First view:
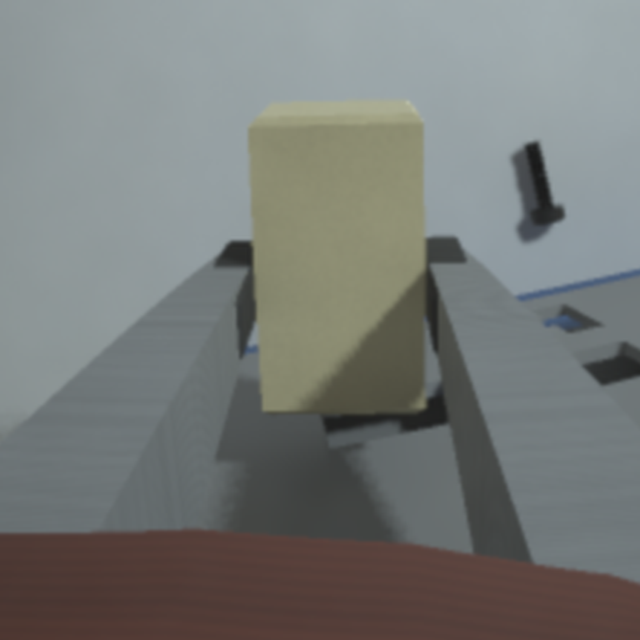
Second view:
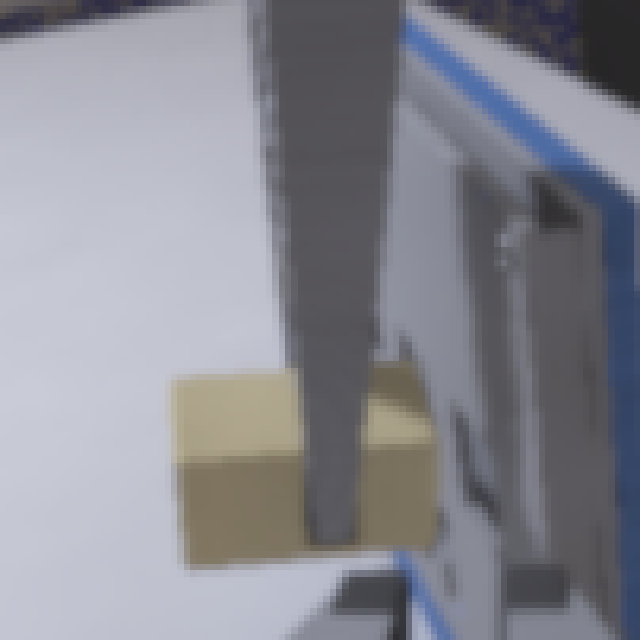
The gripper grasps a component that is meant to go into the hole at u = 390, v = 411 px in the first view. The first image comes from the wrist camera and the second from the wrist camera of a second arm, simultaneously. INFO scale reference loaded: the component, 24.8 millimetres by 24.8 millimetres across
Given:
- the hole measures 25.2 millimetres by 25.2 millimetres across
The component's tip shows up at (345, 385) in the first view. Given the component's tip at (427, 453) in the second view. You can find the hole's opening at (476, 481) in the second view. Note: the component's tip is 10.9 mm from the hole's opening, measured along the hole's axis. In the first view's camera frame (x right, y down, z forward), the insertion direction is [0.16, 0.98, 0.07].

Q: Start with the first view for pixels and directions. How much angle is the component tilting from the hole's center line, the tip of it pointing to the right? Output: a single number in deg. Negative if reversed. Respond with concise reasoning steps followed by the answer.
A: Tip at (345, 385)
30 mm back along its center line: (340, 207)
If it were straight, that would be at (315, 206)
The difference has a component of 24.3 px to the right
At about 6.32 px/mm, that's 24.3 / 6.32 = 3.8 mm
Its back end leans asin(3.8 / 30) = 7° that way, so its tip points to the left
=> -7
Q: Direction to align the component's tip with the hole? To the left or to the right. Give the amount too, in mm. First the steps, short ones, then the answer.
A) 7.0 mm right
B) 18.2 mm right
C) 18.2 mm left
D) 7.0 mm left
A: Tip at (345, 385), hole at (390, 411)
Gap along the axis ≈ 10.9 mm
Pushed straight in, it lands at (356, 446)
Its miss has a component of 39.6 px to the left
Scale that way ≈ 5.69 px/mm
Offset = 39.6 / 5.69 = 7.0 mm
=> A
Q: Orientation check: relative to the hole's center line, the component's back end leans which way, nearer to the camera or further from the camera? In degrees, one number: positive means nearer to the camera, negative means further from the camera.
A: 6
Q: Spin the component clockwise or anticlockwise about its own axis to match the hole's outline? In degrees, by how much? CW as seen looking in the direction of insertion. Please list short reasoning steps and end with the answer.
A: Across its tip, its midline runs from (278, 386) to (413, 383)
Matched to the hole, that would run from (277, 390) to (412, 380)
So it's rolled about 8° clockwise
=> Anticlockwise, 8 deg
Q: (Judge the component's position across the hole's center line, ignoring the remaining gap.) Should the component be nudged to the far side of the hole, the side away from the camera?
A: Yes
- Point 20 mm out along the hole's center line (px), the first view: (373, 307)
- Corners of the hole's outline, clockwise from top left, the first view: (316, 404), (441, 379), (473, 418), (330, 448)
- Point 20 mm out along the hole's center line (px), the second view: (377, 506)
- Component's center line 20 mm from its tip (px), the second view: (318, 462)
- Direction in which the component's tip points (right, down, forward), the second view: [0.98, -0.08, 0.20]
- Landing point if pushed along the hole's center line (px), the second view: (484, 439)
